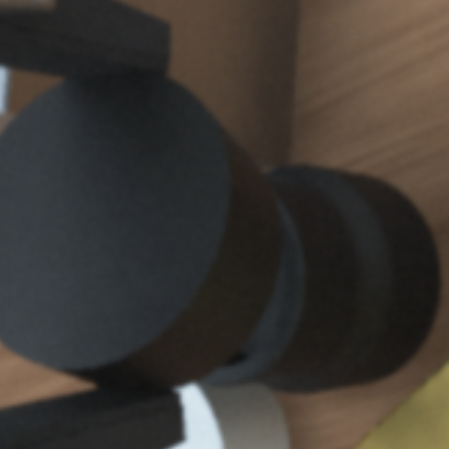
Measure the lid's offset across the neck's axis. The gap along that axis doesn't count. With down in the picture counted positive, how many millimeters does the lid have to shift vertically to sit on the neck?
4 mm
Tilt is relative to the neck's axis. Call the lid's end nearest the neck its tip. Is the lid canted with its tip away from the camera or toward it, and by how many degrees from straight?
Tip away from the camera, 15°
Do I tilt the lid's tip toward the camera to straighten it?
Yes.
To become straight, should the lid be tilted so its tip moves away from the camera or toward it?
It should be tilted so its tip moves toward the camera.
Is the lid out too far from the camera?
No
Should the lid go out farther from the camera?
Yes
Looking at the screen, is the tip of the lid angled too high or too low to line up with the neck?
Too low
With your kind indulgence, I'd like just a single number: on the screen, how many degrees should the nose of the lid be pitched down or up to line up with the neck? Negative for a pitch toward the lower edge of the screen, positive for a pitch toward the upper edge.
+16°
